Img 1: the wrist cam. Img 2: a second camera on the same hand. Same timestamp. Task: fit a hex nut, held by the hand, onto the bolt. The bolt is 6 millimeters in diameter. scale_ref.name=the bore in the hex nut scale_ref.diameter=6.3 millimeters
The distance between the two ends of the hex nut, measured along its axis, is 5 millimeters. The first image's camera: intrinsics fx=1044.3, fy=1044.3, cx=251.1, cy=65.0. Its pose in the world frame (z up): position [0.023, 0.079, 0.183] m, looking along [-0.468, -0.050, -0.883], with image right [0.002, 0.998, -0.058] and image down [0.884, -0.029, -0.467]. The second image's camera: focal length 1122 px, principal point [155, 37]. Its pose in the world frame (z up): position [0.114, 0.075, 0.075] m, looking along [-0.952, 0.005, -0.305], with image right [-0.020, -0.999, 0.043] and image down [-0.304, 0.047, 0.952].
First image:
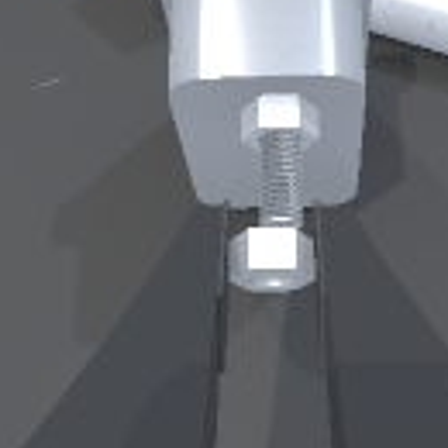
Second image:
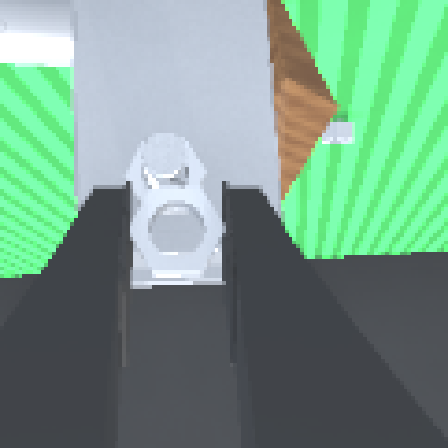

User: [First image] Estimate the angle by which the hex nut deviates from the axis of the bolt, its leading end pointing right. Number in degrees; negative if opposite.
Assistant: 0

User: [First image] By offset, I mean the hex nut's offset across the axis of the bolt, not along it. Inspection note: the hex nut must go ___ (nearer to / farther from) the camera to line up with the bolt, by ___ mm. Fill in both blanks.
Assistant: Farther from, 10.9 mm
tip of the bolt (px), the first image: [281, 226]
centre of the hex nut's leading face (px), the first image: [271, 239]
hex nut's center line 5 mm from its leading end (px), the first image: [271, 278]
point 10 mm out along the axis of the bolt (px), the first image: [282, 298]
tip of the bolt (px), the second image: [164, 153]
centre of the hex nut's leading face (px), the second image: [176, 235]
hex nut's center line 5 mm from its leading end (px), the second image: [176, 229]
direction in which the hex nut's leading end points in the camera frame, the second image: [0.02, 0.30, 0.95]
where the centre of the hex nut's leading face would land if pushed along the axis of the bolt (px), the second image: [176, 241]
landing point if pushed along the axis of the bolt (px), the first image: [270, 198]
